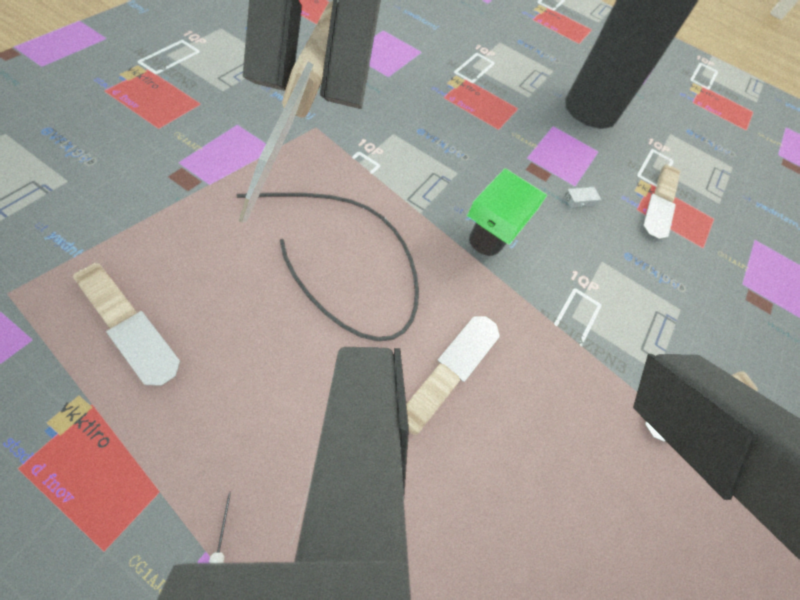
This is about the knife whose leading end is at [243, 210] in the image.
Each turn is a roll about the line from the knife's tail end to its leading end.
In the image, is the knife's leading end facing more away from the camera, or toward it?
toward
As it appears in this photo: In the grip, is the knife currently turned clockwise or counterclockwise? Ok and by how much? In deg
clockwise, 19°
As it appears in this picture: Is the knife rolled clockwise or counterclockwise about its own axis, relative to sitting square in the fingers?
clockwise
